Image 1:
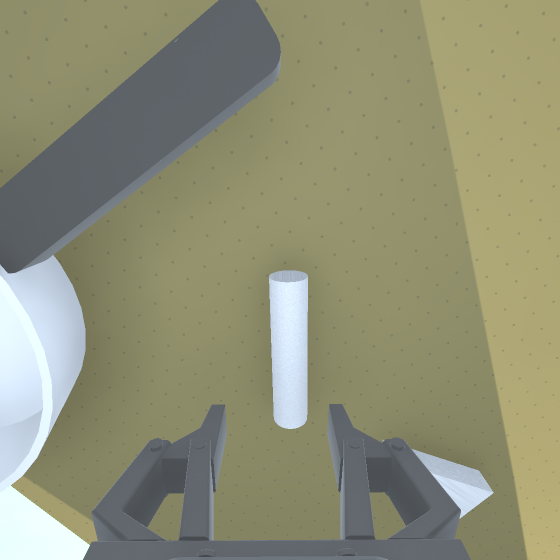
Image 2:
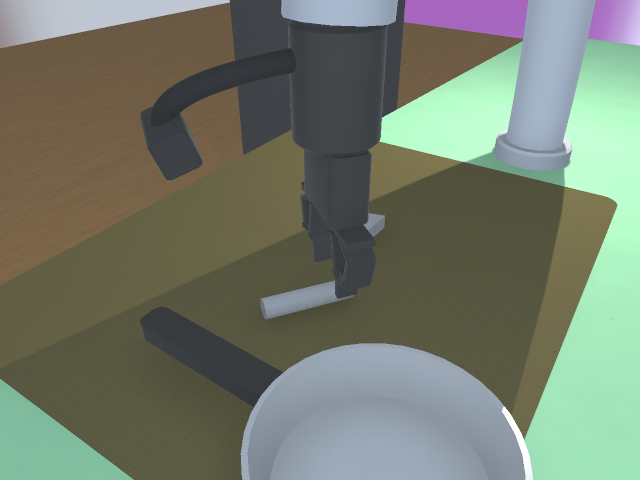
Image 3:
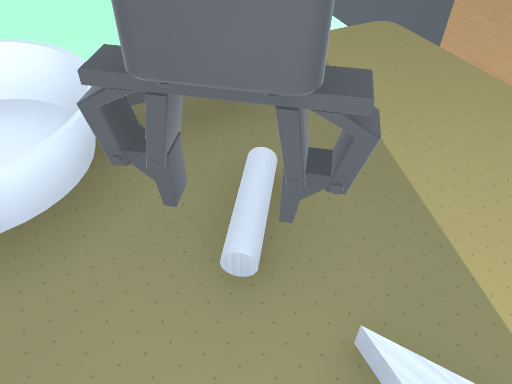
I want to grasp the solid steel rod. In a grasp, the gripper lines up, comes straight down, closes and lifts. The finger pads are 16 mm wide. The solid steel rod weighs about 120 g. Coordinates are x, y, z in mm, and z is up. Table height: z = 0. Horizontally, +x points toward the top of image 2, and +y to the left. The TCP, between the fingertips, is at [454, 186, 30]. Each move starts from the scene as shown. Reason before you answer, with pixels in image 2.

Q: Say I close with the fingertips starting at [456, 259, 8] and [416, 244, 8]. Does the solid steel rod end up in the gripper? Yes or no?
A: Open fingertips: [243, 295] and [256, 329]
Their height above the table: 8 mm
Way in: clear.
Between the pads: nothing. They close 2 mm to the side of it.
Answer: No

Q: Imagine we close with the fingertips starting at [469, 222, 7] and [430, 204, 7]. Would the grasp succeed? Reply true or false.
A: Open fingertips: [290, 285] and [311, 317]
Their height above the table: 7 mm
Way in: clear.
The fingers overlap it by 9 mm from their tips.
Width at the pads: 16 mm
Once gripped, the pads press on it head-on.
Weight: about 120 g
Center of mass: [307, 297], 6 mm horizontally from the middle of where it's gripped
The pads can hold that.
Answer: true
